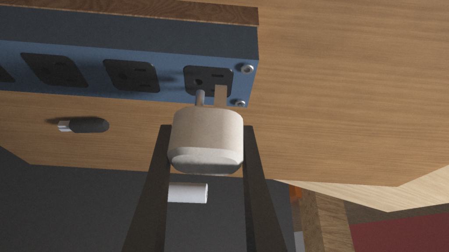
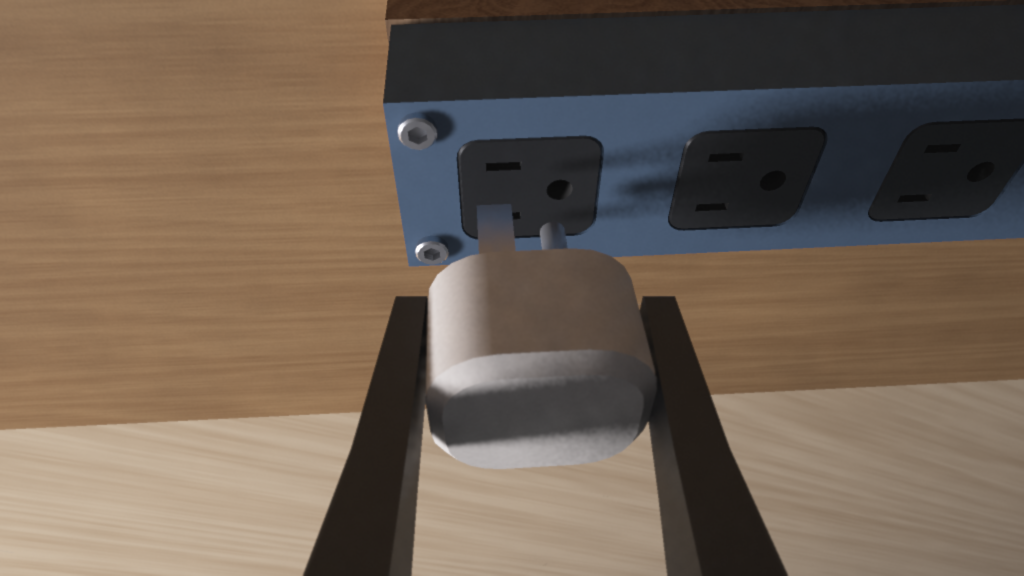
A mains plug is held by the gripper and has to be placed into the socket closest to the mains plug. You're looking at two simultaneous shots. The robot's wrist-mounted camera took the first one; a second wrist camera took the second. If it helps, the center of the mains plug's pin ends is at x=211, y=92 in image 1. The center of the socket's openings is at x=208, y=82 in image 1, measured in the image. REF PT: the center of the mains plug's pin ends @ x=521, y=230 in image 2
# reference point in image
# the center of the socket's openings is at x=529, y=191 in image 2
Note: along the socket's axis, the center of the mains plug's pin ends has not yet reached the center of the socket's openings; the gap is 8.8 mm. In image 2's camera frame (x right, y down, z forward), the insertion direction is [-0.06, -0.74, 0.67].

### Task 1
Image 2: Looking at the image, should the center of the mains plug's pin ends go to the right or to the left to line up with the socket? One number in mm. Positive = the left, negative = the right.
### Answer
-2.5
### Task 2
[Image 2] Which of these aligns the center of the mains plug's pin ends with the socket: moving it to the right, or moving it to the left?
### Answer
Right
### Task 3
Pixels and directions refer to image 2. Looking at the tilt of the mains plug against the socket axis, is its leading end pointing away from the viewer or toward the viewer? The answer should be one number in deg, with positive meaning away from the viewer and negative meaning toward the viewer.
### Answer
+1
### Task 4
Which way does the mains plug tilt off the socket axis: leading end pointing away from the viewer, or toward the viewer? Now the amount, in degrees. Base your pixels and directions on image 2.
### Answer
1 deg away
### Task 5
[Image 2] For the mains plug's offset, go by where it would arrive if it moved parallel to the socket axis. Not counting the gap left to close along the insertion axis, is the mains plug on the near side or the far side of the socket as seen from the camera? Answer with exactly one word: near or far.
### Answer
far
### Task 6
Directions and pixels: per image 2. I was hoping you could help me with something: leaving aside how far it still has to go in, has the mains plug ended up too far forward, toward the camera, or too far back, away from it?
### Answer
back
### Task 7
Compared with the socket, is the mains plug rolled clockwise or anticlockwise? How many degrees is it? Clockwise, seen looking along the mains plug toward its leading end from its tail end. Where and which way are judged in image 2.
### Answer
0 deg
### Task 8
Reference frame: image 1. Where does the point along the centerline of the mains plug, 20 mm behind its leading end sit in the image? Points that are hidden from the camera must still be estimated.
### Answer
x=208, y=123
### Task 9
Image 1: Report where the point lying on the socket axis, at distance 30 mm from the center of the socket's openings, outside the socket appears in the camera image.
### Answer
x=203, y=126
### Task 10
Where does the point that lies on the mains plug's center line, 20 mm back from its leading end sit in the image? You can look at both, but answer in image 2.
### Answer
x=529, y=309
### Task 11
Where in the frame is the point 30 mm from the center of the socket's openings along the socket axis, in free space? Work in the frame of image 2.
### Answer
x=544, y=306
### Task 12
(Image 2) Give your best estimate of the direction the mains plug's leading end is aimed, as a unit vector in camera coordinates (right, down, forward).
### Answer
[-0.06, -0.73, 0.68]
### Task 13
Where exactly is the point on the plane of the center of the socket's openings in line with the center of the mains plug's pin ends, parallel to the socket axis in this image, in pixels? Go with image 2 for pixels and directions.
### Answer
x=518, y=200
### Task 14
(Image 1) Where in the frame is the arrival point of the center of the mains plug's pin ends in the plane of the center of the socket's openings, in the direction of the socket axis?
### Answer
x=212, y=80
